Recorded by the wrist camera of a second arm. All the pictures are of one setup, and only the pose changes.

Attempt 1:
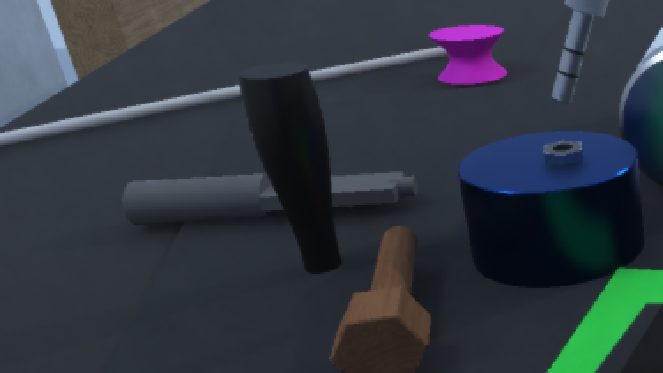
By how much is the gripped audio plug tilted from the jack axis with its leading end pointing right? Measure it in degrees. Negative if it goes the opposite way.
-20
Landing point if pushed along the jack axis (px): (566, 147)
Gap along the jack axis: 16 mm

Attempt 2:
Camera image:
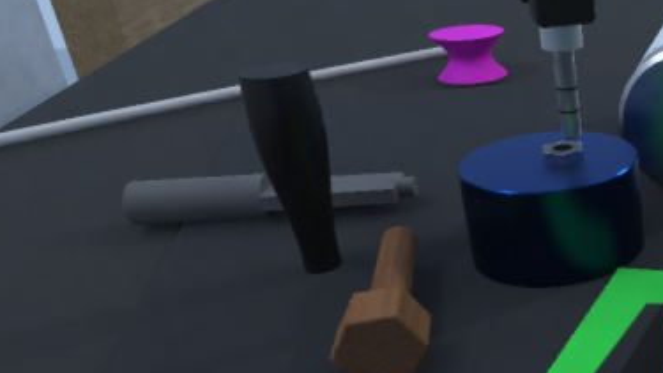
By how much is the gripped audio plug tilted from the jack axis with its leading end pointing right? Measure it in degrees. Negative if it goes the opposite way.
0
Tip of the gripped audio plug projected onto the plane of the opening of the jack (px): (573, 148)
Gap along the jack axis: 4 mm

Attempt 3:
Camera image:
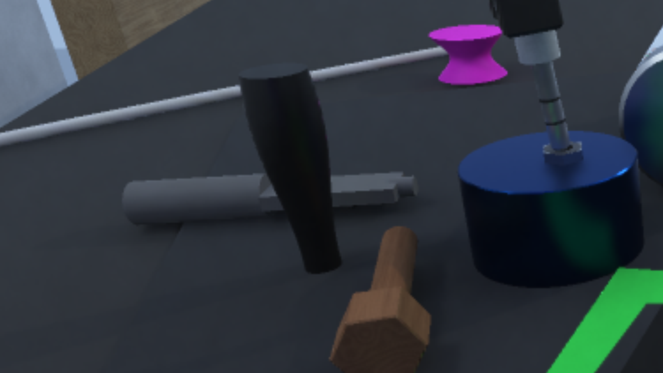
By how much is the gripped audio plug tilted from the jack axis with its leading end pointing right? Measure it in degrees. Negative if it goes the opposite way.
6
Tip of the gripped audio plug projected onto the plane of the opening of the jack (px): (561, 150)
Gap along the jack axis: 1 mm

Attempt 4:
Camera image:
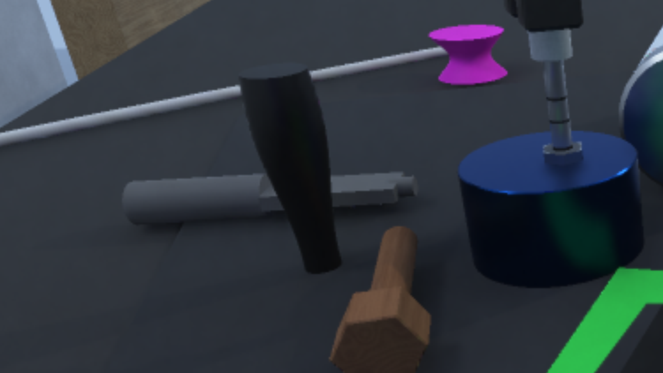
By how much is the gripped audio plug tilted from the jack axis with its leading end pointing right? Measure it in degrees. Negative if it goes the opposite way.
0
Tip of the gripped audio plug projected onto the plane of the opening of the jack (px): (562, 147)
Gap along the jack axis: 0 mm

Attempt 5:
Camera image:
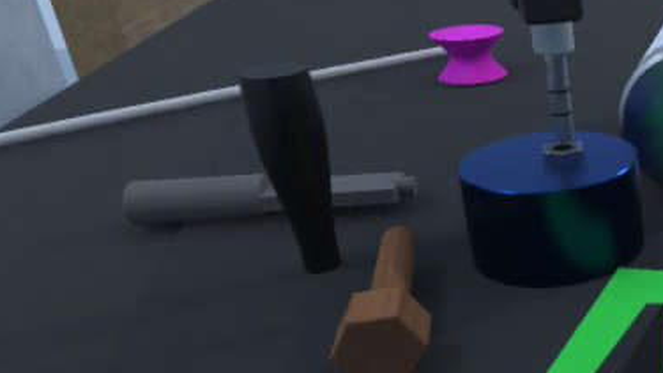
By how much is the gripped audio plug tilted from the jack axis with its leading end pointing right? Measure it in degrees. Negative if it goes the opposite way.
0
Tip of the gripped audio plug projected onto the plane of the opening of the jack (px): (565, 143)
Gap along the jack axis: 1 mm
